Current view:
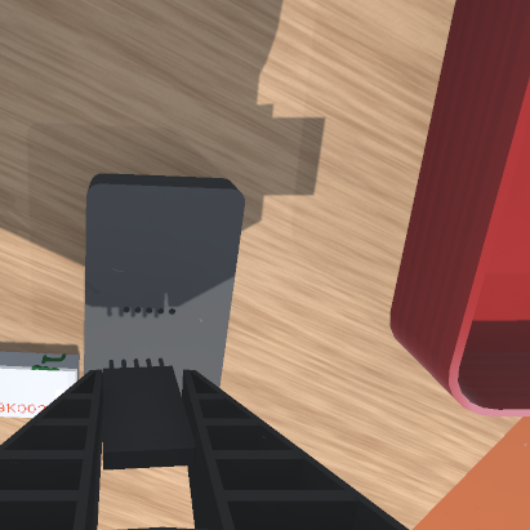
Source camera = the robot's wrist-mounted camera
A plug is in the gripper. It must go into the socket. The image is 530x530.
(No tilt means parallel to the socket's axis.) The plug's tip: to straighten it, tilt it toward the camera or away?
Toward, by 8.7°.
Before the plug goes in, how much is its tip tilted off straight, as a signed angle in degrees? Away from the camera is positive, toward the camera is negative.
+8.7°
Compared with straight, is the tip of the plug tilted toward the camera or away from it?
The tip is tilted 8.7° away from the camera.
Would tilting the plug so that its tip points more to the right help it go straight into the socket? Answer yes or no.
yes
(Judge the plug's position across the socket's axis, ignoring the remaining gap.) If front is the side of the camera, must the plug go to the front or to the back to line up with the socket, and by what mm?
To the front, 7.9 mm.
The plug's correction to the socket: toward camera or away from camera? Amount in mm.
Toward camera, 7.9 mm.
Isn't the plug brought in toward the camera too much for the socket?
No
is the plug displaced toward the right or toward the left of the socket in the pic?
toward the left
